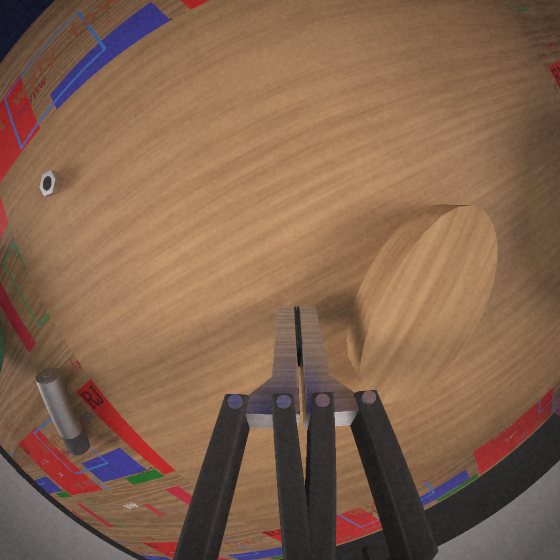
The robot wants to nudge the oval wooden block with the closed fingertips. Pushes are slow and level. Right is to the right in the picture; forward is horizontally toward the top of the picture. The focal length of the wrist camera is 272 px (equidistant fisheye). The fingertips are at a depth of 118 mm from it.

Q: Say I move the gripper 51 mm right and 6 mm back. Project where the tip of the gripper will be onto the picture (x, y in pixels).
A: (401, 326)

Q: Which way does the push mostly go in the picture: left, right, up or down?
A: right

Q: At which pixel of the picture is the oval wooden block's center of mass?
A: (422, 302)

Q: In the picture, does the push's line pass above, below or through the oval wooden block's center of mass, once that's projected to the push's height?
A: Below it

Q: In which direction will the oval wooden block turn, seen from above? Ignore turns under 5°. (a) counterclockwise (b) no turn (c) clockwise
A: a

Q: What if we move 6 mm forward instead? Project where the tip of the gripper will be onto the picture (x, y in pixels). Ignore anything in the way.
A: (296, 305)
